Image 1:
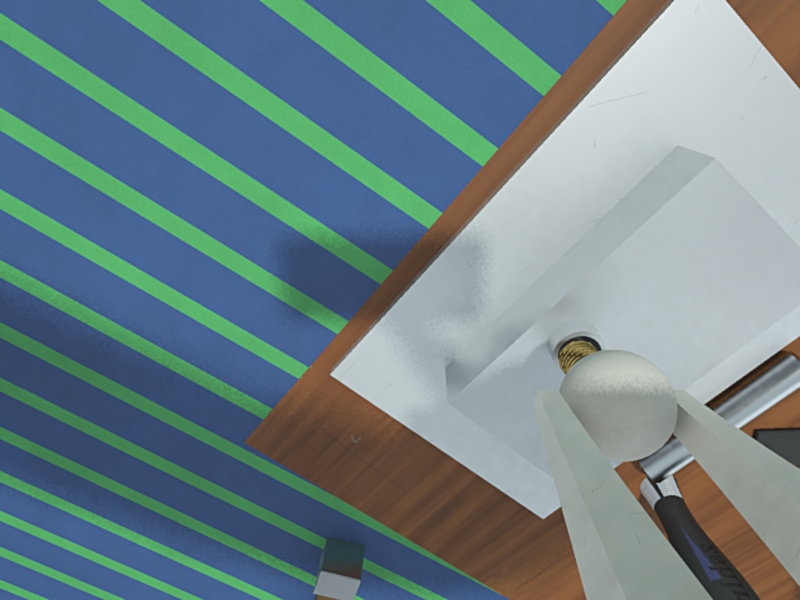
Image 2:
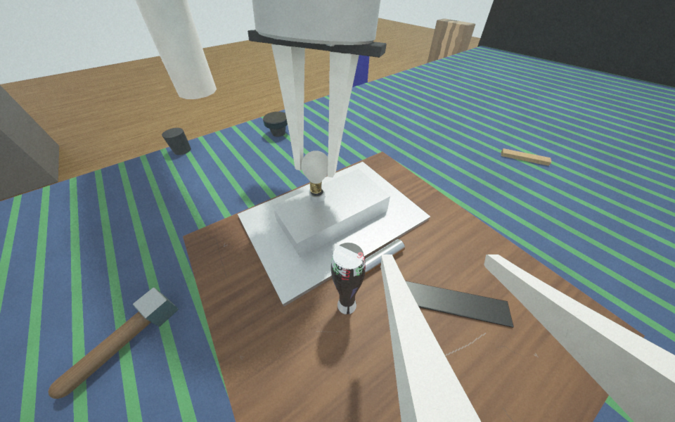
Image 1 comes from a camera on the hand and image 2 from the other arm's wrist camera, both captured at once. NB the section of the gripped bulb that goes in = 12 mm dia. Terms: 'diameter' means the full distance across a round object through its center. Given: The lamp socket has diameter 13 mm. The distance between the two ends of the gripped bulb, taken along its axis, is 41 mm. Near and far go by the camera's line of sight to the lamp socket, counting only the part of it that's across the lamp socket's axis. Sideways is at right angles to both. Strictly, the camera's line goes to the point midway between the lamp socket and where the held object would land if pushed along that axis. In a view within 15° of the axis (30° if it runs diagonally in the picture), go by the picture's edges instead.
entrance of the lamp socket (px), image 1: [579, 354]
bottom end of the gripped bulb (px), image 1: [577, 357]
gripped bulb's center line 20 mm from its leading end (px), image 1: [603, 389]
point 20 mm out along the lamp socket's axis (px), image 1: [600, 394]
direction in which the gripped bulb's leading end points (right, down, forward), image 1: [0.00, -0.31, 0.95]
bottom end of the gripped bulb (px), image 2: [315, 190]
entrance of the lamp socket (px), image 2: [317, 191]
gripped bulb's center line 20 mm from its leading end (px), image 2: [315, 172]
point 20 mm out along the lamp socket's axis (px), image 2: [315, 176]
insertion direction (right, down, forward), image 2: [0.01, 0.68, 0.73]
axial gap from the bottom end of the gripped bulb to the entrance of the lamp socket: 2 mm
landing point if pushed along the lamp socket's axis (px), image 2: [315, 191]
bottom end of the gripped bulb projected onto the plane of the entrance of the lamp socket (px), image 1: [575, 354]
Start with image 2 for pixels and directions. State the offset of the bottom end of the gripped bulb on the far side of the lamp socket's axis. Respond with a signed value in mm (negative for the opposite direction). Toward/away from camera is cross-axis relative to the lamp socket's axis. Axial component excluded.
0
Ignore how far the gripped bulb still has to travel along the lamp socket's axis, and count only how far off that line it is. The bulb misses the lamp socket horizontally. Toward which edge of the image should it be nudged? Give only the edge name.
right
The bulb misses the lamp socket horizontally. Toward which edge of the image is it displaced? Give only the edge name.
left
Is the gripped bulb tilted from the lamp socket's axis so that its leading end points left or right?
left
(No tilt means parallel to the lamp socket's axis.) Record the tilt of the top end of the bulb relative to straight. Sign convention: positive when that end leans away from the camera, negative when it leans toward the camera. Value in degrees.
6°
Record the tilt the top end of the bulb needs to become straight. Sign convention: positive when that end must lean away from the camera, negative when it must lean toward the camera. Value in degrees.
-6°
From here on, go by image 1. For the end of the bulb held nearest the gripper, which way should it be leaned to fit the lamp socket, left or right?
left
